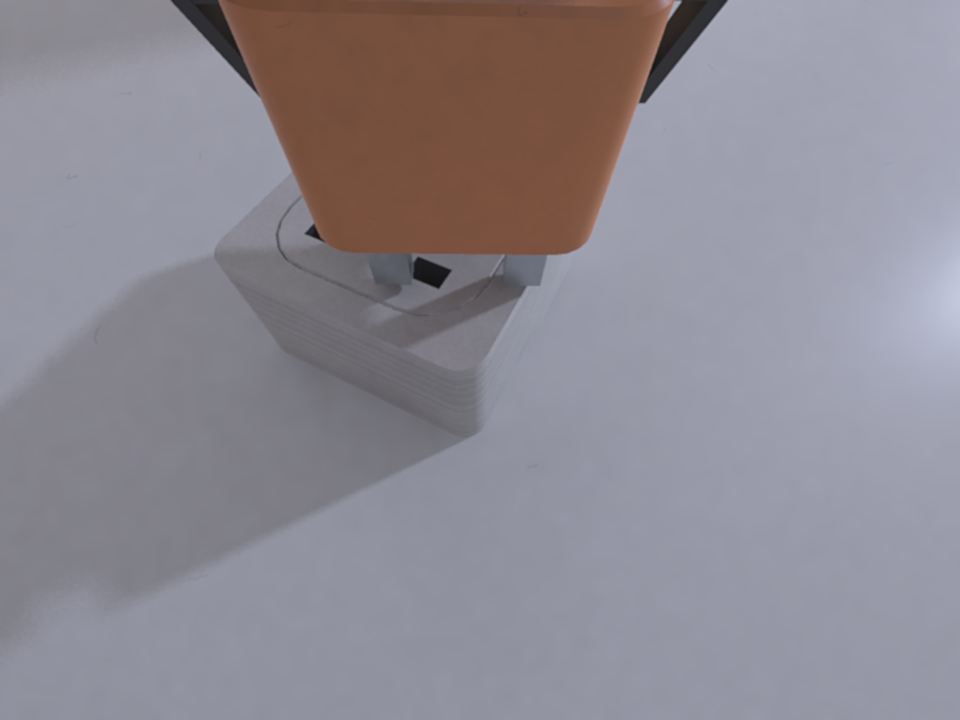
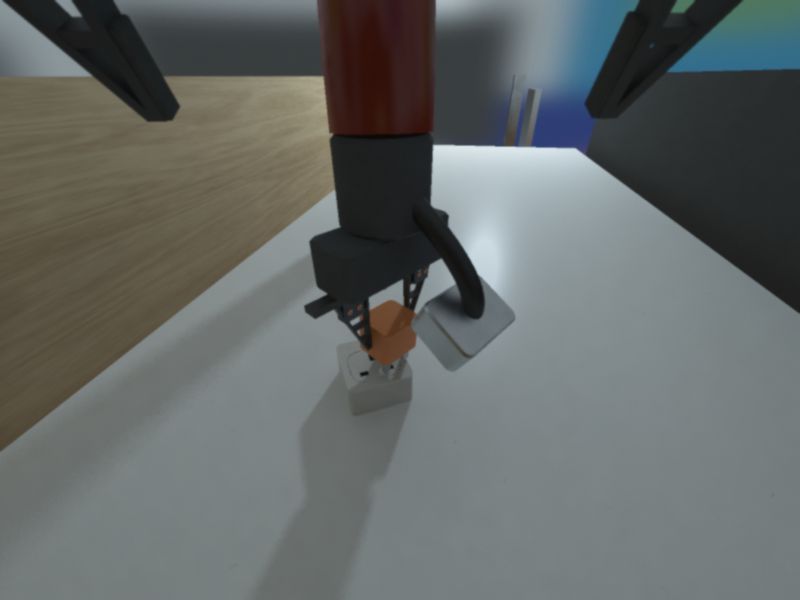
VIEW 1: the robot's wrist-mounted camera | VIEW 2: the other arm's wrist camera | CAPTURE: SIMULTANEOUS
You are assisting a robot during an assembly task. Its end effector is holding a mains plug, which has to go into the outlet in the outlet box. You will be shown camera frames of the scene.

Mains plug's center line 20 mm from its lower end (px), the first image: (456, 142)
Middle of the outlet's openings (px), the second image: (373, 362)
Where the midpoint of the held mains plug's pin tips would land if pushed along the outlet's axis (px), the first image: (459, 239)
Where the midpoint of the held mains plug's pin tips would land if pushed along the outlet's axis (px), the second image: (387, 359)
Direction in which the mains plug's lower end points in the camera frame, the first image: [-0.02, 0.44, 0.90]
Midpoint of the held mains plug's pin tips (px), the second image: (387, 358)
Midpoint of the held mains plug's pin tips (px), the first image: (459, 234)
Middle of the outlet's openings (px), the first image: (403, 218)
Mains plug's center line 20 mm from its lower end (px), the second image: (388, 341)
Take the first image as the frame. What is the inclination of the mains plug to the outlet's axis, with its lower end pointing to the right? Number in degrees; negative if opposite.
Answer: -1
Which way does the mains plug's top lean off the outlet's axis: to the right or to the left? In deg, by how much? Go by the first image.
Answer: 1 degree right
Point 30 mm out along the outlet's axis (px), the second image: (372, 336)
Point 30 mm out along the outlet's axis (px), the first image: (370, 52)
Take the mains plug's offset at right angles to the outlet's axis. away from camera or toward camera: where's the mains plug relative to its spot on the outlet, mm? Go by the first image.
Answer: toward camera, 7.2 mm
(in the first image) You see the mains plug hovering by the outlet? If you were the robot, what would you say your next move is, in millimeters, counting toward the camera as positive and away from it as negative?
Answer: -7.2 mm
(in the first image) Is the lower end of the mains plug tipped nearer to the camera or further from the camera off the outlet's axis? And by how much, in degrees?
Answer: 4 degrees further
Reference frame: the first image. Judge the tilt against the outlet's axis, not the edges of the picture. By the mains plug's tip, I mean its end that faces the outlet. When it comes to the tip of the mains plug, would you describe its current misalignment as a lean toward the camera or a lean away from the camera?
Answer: Away
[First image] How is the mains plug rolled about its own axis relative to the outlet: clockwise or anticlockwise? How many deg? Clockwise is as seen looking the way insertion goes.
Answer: 27 degrees anticlockwise
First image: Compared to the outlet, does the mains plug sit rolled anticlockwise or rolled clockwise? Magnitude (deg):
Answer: 27 degrees anticlockwise
